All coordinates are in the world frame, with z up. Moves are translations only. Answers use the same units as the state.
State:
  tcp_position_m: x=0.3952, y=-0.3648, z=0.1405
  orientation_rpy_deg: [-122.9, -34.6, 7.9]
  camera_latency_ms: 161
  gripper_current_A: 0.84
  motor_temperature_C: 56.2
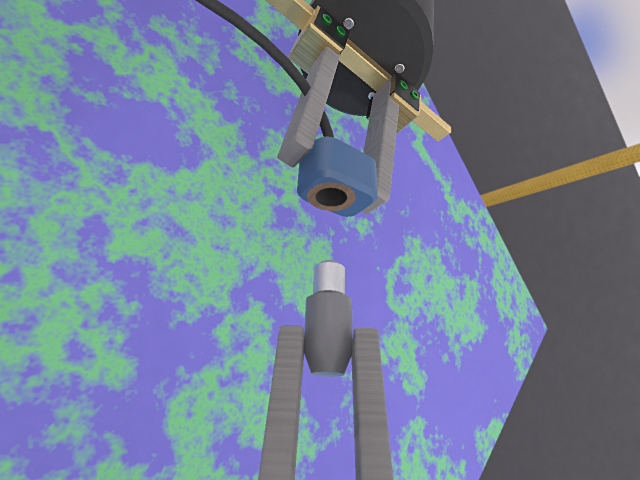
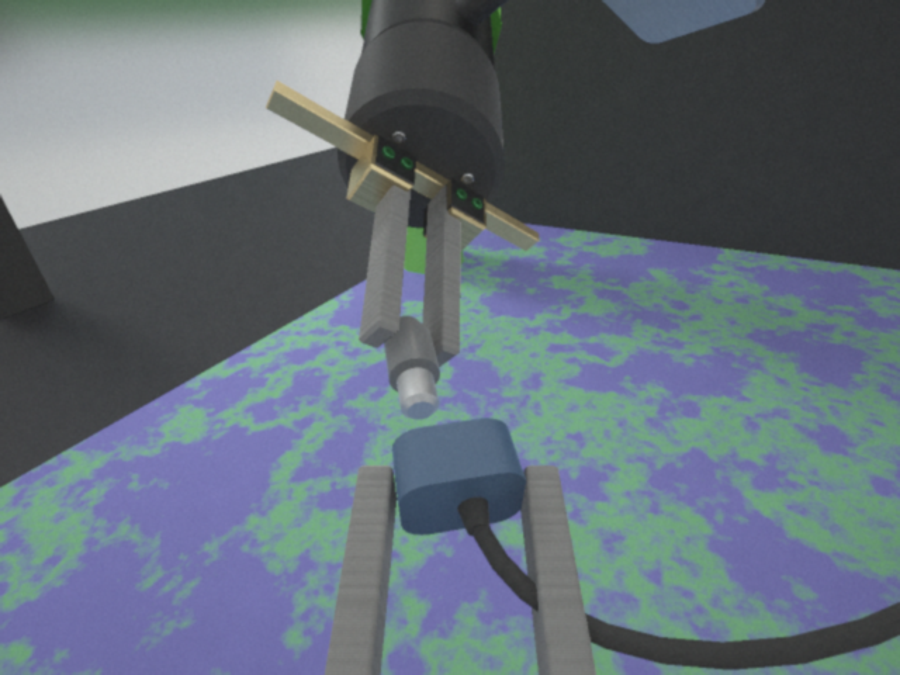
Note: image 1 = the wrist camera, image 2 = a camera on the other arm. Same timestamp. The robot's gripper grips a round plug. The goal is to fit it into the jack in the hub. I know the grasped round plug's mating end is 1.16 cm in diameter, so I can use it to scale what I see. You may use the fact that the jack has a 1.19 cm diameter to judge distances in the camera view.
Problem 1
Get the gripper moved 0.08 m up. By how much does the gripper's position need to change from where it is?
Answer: x=0.0000, y=0.0000, z=0.0800
